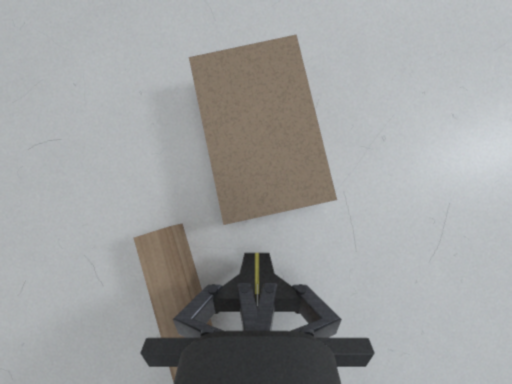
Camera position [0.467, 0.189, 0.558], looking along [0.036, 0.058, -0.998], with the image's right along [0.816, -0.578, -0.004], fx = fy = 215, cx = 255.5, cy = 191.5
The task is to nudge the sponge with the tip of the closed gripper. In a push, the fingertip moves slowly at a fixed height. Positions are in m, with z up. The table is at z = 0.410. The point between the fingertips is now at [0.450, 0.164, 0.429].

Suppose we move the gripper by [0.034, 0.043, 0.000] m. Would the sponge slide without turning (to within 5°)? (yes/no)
yes
